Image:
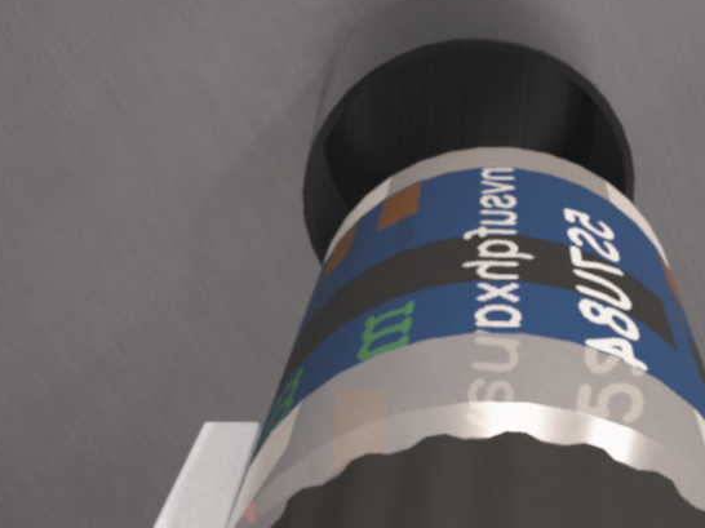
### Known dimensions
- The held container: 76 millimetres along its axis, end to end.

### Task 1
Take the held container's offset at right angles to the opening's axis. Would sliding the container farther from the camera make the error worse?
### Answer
Yes
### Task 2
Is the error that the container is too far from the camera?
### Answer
Yes
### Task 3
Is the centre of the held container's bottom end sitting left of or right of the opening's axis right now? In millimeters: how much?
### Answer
right, 0.5 mm
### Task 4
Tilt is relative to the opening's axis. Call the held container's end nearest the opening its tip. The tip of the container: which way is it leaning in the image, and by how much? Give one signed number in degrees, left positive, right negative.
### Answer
-6°
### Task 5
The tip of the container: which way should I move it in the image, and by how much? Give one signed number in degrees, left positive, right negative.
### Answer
6°
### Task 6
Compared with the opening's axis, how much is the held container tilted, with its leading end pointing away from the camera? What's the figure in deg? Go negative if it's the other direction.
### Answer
2
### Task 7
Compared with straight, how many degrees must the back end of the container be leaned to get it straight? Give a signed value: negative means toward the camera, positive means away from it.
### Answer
+2°
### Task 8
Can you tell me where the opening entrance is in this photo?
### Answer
[472, 198]
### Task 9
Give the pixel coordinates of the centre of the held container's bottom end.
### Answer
[495, 307]
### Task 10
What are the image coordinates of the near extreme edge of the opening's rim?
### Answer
[444, 51]
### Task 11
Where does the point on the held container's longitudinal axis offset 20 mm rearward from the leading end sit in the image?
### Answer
[495, 385]
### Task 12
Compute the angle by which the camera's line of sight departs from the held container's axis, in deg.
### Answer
31 degrees
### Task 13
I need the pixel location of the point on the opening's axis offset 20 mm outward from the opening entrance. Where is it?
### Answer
[481, 250]
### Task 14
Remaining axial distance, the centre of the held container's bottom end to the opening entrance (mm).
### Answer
34.0 mm
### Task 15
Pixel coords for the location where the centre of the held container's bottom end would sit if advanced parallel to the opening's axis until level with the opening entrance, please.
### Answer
[476, 209]
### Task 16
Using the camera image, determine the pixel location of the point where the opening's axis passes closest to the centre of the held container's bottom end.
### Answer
[489, 294]
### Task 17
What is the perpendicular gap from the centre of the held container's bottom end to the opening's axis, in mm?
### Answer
2.6 mm
